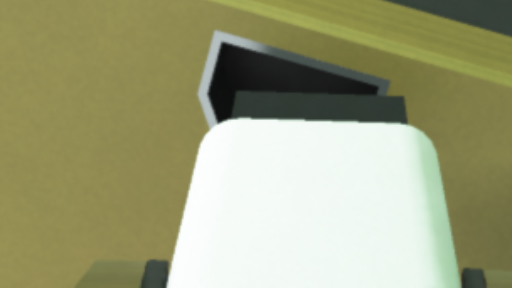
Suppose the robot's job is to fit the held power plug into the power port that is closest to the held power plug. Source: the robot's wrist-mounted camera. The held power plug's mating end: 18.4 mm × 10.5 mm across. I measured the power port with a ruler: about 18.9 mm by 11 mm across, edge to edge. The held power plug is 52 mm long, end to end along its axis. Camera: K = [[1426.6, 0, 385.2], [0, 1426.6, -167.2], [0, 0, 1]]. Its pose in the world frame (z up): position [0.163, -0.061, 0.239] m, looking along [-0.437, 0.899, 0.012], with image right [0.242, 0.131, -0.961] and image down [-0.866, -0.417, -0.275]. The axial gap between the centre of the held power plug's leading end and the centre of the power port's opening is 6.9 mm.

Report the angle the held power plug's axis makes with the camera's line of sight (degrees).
22 degrees
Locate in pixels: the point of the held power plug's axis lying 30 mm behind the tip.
(315, 264)
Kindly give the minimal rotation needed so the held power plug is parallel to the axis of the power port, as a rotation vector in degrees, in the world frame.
[-5, -2, 0]
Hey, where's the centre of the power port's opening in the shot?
(288, 107)
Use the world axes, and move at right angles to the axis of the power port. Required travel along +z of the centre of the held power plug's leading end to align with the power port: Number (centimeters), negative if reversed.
0.4
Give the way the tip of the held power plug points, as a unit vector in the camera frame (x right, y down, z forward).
[-0.04, -0.17, 0.98]
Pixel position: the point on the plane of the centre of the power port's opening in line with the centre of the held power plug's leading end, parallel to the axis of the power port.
(324, 116)
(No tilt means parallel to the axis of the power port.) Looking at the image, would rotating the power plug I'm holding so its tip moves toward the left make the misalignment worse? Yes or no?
Yes
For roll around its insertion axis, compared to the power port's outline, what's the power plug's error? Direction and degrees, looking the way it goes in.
Counterclockwise 13°
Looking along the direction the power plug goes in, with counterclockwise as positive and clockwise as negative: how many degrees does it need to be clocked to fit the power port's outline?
-13°
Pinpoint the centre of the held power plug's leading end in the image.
(318, 138)
